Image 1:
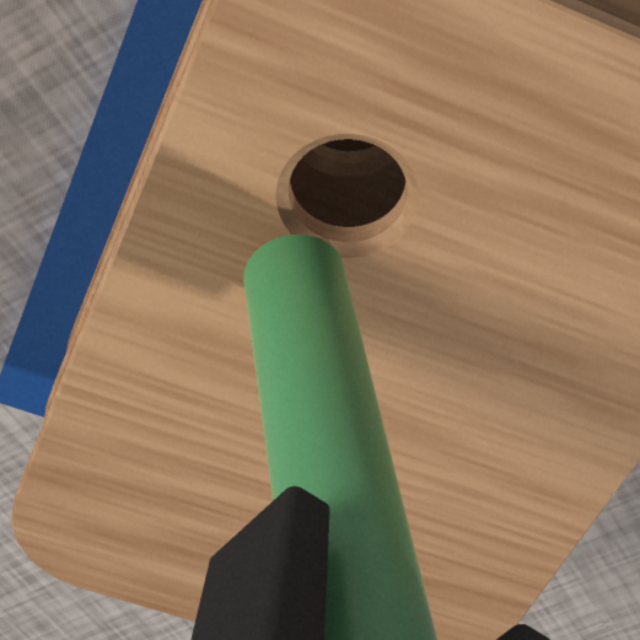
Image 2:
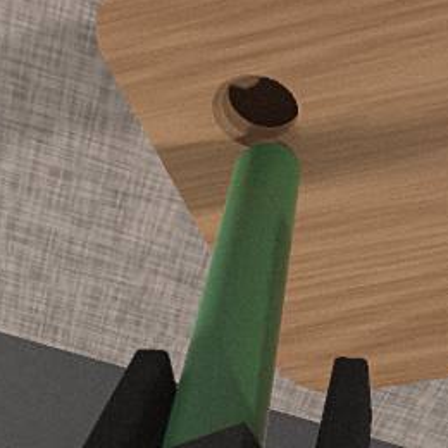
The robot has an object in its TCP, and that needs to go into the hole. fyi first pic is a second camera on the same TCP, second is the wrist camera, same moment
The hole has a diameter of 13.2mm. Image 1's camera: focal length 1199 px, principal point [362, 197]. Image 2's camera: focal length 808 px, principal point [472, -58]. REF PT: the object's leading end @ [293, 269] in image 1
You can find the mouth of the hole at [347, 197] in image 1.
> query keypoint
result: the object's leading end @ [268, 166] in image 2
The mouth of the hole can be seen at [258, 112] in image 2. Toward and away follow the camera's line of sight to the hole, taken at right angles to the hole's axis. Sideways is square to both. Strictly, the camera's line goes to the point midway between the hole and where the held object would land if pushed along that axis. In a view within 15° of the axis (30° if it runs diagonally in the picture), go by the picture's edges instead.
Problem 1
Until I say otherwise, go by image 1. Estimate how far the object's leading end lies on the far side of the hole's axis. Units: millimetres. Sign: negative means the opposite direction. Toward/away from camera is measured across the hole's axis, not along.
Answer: 9.3
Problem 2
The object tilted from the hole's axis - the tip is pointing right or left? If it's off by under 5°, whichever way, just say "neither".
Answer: left
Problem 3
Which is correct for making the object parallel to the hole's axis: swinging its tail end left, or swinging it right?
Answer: left
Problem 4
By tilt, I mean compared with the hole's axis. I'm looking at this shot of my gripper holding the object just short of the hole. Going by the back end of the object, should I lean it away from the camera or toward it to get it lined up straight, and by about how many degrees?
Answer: Toward the camera, 3°
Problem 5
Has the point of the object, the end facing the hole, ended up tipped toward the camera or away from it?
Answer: Toward the camera
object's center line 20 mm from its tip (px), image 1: [315, 389]
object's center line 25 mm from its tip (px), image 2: [248, 271]
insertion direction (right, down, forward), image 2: [0.04, -0.42, 0.91]
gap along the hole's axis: 0.9 mm
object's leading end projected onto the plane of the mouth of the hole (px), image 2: [270, 162]
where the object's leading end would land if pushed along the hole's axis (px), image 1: [293, 265]
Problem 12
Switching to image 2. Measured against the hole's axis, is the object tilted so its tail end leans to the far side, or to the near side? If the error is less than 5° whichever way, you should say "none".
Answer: near side
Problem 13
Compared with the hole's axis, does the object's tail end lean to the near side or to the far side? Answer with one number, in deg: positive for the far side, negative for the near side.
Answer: -7
